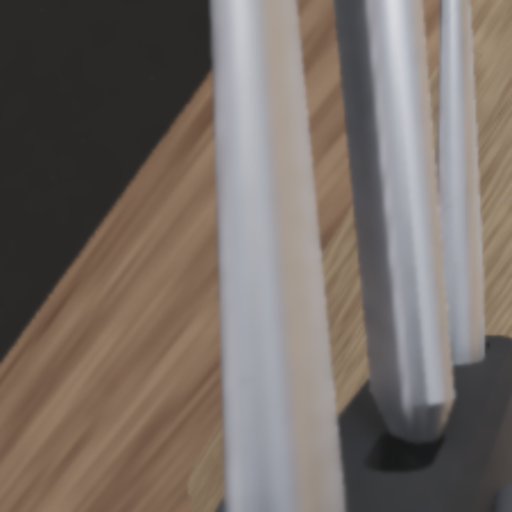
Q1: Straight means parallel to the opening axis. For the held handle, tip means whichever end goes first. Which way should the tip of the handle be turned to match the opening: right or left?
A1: Left
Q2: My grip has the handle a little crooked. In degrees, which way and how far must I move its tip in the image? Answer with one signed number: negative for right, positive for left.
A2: 3°
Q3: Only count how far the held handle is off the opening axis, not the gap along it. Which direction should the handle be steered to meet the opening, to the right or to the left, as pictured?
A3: It should be steered to the left.
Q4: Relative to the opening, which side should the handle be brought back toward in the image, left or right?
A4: Left
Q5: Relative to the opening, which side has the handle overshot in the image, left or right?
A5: Right
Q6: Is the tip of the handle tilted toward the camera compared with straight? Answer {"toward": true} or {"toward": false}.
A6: {"toward": true}
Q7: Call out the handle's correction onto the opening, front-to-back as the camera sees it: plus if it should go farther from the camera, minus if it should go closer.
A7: -2.8 mm
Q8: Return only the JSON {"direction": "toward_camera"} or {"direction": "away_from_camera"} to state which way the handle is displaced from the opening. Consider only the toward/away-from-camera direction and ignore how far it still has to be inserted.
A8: {"direction": "away_from_camera"}
